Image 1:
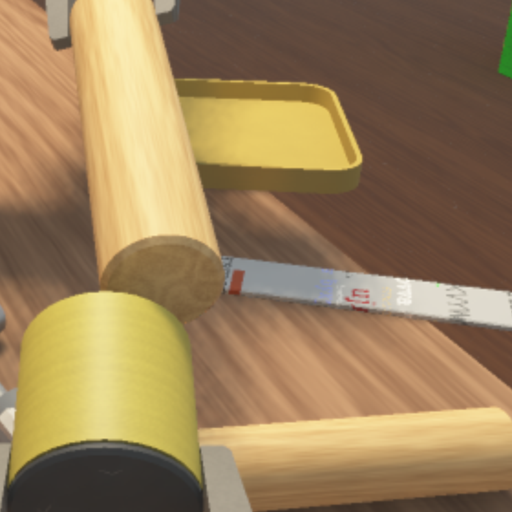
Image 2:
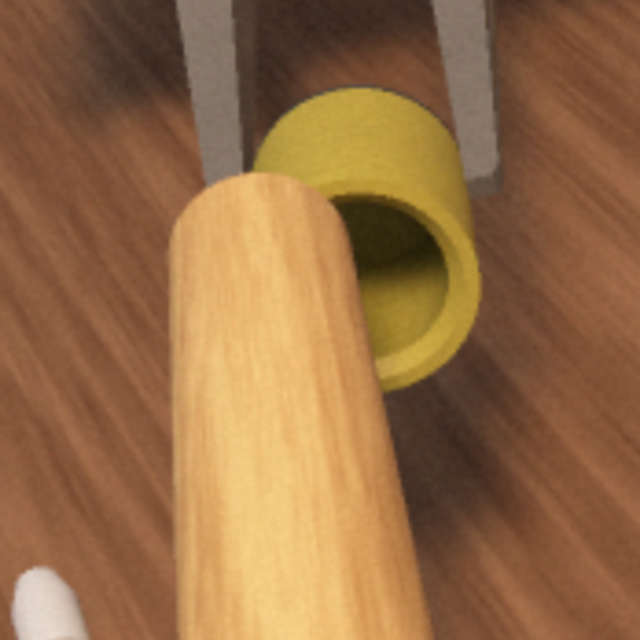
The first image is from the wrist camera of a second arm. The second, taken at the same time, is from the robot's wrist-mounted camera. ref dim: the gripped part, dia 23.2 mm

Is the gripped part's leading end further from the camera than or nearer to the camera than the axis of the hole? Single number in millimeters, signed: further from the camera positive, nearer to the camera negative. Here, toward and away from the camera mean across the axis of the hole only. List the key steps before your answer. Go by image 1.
Image 1: leading end at (163, 287), hole at (105, 353)
Image 2: leading end at (259, 253), hole at (360, 289)
Let g be the gap along the axis, d the offset away from image 1's camera, and s the offset to the right in image 1
s ≈ 10.9 mm
In image 1 it looks 12.1 mm out along the axis: 0.73 g - 0.68 d + 0.03 s = 12.1
In image 2 it looks -4.7 mm out along the axis: 0.44 g + 0.88 d + 0.18 s = -4.7
Solving: g = 6.2 mm, d = -10.7 mm
Answer: -10.7
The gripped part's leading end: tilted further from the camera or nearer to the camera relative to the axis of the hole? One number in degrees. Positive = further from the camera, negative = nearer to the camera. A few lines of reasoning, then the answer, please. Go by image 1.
Leading end at (163, 287)
50 mm back along its center line: (135, 138)
If it were straight, that would be at (154, 133)
The difference has a component of 3.9 px further from the camera
At about 3.73 px/mm, that's 3.9 / 3.73 = 1.0 mm
Its rear end leans asin(1.0 / 50) = 1° that way, so its leading end points nearer to the camera
Answer: -1
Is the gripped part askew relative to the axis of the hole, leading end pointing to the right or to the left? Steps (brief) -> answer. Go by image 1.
Leading end at (163, 287)
50 mm back along its center line: (135, 138)
If it were straight, that would be at (154, 133)
The difference has a component of 19.3 px to the left
At about 4.51 px/mm, that's 19.3 / 4.51 = 4.3 mm
Its rear end leans asin(4.3 / 50) = 5° that way, so its leading end points to the right
Answer: right
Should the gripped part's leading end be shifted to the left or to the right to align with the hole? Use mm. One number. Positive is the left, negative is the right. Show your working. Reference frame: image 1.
Leading end at (163, 287), hole at (105, 353)
Gap along the axis ≈ 6.2 mm
Pushed straight in, it lands at (164, 311)
Its miss has a component of 59.9 px to the right
Scale that way ≈ 5.47 px/mm
Offset = 59.9 / 5.47 = 11.0 mm
Answer: 11.0
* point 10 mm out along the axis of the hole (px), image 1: (106, 316)
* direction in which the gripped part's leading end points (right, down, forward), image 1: [0.07, 0.62, -0.78]
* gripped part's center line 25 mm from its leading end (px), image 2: (269, 344)
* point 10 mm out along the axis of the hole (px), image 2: (360, 323)
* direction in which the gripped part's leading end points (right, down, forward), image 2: [-0.07, -0.47, 0.88]
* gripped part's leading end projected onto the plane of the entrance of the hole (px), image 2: (260, 233)
